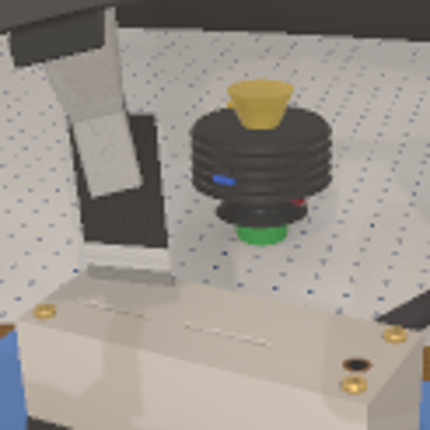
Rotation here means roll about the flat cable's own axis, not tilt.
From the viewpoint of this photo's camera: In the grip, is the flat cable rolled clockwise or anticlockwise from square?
clockwise
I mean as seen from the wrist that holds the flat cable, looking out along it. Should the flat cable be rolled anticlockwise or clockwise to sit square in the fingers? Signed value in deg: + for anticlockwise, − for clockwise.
25.9
